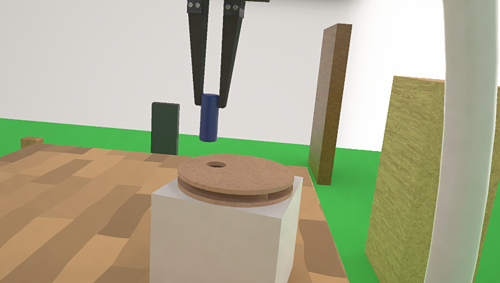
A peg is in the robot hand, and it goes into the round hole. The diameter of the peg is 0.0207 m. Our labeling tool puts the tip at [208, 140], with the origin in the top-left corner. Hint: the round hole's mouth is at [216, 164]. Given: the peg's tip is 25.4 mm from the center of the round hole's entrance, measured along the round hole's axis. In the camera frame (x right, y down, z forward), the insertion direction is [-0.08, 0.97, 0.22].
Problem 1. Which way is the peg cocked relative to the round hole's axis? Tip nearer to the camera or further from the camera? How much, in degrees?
0.0°
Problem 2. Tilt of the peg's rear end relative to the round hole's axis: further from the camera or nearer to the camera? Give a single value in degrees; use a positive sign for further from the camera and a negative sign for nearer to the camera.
0.0
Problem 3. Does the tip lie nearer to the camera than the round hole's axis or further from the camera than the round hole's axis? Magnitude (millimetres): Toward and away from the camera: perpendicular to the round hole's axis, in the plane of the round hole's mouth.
Can't tell exactly from this view: somewhere between 2.0 mm further and 19.0 mm further. A closer look or another angle would help.
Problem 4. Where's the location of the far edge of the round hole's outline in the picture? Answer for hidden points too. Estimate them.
[216, 161]
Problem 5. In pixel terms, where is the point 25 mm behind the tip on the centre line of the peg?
[209, 119]
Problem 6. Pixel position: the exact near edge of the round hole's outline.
[216, 167]
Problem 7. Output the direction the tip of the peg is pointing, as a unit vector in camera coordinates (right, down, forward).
[-0.08, 0.97, 0.22]
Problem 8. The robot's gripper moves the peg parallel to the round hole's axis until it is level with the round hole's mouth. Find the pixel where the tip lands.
[206, 161]
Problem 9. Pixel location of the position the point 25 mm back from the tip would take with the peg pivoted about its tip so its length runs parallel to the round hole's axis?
[209, 119]
